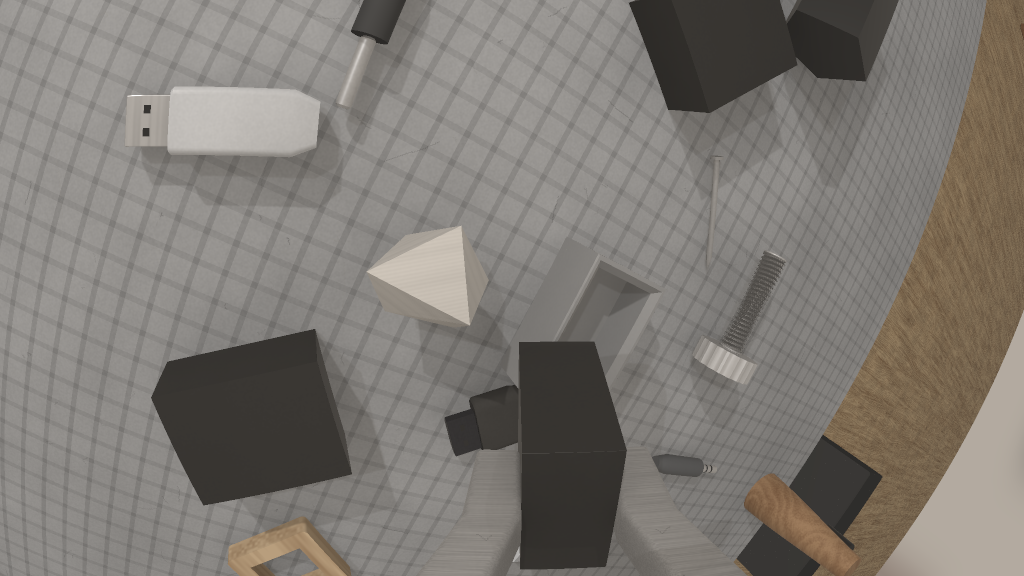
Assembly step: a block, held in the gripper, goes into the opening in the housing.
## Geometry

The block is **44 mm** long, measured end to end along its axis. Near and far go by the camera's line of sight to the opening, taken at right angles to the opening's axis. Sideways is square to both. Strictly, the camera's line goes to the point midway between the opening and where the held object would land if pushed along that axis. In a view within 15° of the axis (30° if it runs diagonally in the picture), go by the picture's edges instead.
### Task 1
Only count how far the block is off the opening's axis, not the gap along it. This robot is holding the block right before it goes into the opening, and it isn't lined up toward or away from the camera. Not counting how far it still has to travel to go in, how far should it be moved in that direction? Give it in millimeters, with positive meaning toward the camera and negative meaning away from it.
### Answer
-1.2 mm
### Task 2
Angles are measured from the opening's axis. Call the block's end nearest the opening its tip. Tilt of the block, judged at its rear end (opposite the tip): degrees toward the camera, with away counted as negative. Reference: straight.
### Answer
13°
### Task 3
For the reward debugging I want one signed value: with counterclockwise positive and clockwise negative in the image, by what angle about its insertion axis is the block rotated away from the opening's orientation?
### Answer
29°
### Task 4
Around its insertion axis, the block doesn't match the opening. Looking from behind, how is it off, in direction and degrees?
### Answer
Counter-clockwise by 29°
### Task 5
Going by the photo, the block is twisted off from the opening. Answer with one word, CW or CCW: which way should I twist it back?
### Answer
CW
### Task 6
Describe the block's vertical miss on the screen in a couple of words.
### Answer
Too far down
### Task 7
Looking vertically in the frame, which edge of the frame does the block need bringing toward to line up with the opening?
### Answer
The top edge
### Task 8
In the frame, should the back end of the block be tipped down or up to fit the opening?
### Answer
up
